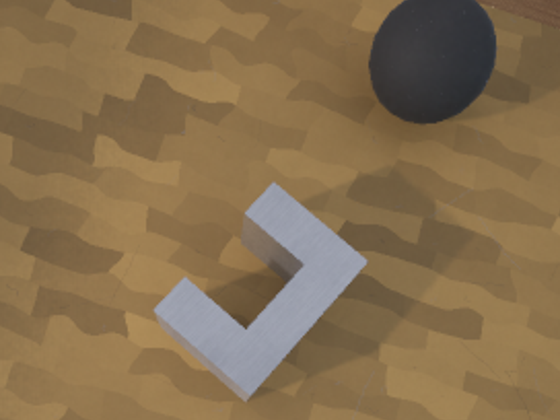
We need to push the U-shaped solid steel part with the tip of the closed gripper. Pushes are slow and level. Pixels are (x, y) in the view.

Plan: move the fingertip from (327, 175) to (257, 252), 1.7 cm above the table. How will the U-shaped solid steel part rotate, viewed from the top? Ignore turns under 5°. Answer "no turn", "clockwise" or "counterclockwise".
counterclockwise
